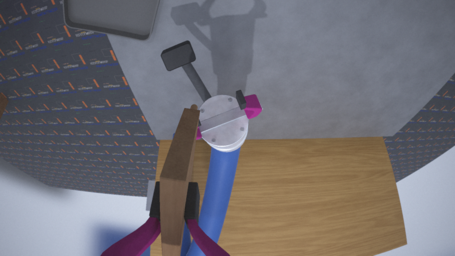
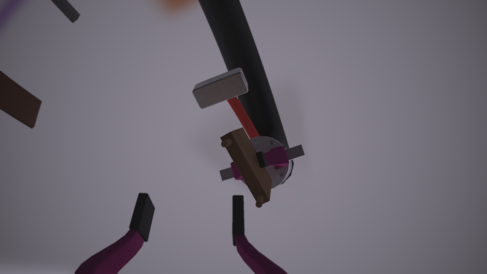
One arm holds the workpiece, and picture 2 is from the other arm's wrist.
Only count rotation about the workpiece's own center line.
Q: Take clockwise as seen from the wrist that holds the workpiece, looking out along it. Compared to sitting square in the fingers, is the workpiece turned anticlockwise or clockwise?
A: Clockwise
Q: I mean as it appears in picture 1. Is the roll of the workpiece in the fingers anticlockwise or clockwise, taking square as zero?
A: Clockwise
